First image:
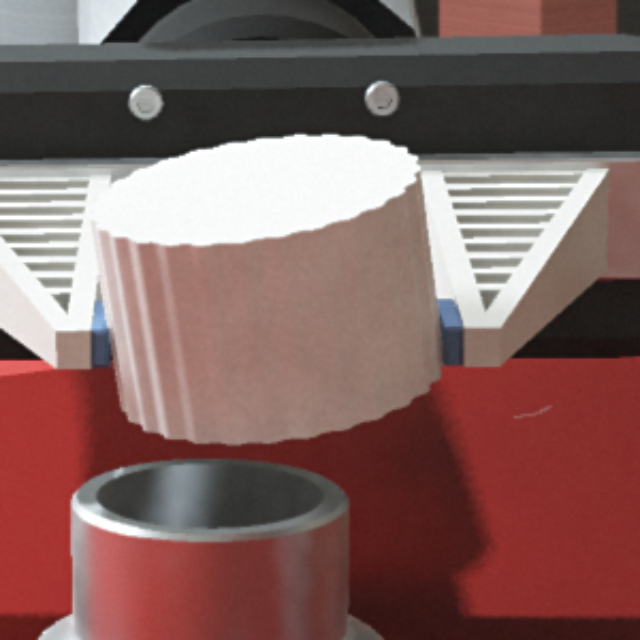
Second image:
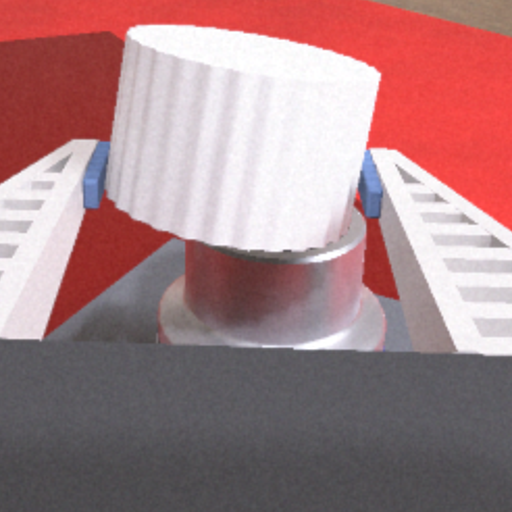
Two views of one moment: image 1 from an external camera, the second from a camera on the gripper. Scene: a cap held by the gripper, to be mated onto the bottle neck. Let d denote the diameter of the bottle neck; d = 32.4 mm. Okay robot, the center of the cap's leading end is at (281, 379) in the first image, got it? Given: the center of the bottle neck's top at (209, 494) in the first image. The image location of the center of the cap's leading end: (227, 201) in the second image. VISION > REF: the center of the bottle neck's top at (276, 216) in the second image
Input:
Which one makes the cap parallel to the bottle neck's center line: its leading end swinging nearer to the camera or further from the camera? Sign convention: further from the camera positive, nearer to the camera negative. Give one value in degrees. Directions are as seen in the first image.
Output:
-7
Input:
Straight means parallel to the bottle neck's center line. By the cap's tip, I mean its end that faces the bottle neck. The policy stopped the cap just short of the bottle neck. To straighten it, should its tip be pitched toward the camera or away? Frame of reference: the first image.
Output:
Its tip should be pitched toward the camera.
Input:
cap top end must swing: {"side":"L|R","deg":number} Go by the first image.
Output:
{"side":"R","deg":8}
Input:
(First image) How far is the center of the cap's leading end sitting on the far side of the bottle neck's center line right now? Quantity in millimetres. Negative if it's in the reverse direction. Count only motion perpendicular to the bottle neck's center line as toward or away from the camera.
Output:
15.6
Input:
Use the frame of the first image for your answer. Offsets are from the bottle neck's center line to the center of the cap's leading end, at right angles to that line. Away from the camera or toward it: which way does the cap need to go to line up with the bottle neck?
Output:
toward
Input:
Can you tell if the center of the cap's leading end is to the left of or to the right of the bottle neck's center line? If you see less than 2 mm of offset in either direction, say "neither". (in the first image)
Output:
Right
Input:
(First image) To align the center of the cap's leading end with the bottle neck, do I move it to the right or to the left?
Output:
Left
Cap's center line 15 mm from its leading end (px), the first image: (264, 264)
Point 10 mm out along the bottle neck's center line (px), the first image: (208, 412)
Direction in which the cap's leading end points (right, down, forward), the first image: [0.18, 0.93, 0.32]
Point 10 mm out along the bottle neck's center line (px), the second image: (278, 165)
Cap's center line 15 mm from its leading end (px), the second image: (243, 111)
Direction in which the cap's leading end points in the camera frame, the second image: [-0.16, 0.96, 0.21]
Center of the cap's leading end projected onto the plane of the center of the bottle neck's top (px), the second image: (225, 257)
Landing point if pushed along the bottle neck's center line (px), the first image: (281, 458)
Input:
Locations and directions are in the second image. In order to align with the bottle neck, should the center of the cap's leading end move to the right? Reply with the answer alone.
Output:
Yes
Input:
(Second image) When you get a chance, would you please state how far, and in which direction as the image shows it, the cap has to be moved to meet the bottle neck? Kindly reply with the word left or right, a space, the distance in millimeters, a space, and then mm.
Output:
right 8.3 mm
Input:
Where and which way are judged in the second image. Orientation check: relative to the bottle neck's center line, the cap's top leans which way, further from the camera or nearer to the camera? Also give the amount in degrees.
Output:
Further, 7°
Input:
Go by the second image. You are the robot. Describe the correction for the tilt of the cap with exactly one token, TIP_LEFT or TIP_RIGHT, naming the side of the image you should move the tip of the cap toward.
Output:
TIP_RIGHT
